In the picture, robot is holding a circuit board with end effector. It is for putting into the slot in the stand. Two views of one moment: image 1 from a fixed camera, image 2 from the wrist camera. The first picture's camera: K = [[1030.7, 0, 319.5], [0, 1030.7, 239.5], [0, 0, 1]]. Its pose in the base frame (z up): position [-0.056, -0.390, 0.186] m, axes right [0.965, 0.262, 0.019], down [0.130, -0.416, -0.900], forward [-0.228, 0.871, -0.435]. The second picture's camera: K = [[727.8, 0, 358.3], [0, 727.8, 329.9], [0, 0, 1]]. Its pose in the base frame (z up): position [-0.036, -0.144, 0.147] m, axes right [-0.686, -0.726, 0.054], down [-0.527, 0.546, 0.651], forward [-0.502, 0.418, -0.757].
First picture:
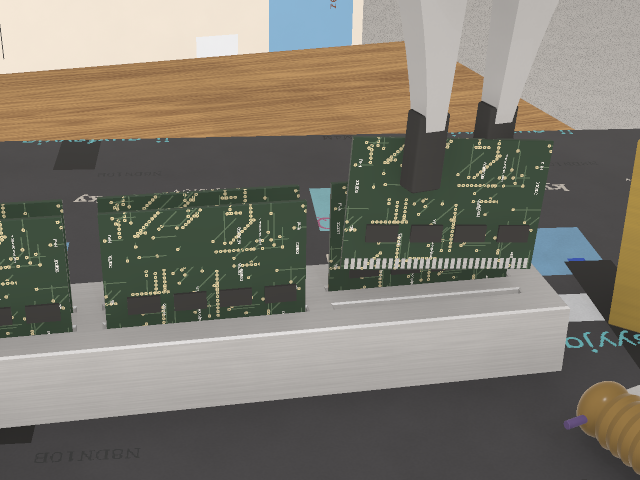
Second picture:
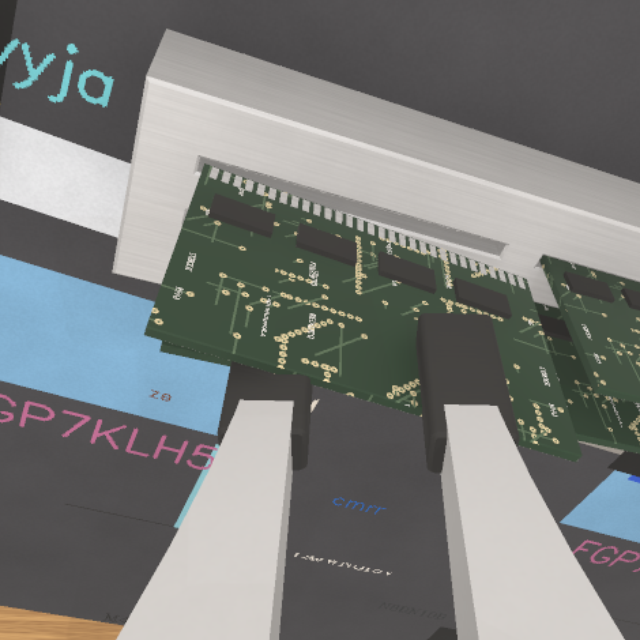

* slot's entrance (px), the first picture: [428, 297]
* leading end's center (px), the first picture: [436, 268]
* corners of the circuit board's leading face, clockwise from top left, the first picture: [342, 267], [525, 267], [527, 269], [343, 269]
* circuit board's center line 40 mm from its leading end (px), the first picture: [453, 149]
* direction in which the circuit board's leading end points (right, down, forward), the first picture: [-0.08, 0.90, 0.43]
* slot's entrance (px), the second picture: [359, 211]
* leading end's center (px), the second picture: [373, 227]
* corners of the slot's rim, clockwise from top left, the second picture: [200, 158], [506, 245], [499, 257], [196, 172]
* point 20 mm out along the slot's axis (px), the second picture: [365, 271]
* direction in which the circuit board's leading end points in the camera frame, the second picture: [0.00, -0.63, 0.78]
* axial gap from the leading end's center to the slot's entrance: 13.3 mm
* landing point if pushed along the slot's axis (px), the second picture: [368, 189]
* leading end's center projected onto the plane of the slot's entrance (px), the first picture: [433, 305]

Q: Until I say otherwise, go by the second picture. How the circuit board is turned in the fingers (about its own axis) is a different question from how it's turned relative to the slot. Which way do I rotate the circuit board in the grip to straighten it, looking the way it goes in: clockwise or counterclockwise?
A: counterclockwise

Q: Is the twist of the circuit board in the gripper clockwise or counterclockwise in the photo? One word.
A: clockwise

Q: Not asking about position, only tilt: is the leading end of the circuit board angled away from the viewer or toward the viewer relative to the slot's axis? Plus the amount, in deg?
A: away, 2°

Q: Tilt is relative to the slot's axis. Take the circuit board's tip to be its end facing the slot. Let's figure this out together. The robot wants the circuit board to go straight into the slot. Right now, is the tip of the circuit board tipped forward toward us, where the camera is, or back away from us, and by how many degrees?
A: Back away from us, 2 degrees.

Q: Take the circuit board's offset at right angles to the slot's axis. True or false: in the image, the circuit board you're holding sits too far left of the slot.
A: False

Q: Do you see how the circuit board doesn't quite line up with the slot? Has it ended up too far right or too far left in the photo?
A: It's ended up too far right.

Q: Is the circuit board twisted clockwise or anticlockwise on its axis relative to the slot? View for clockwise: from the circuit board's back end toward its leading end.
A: clockwise

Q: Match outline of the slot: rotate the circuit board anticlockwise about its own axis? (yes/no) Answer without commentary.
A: yes

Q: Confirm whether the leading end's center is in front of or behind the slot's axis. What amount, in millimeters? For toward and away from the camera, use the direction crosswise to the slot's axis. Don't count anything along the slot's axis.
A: in front, 4.5 mm

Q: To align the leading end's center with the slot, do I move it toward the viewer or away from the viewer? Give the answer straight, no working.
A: away

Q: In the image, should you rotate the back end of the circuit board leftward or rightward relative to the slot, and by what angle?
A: Rightward, 3°

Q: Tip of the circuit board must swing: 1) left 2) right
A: 1

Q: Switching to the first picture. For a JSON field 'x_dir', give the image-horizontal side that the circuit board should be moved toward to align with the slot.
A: left

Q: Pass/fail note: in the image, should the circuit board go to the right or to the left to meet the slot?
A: To the left

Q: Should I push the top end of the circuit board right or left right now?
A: Left

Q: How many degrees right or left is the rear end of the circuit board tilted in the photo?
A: 3° right.
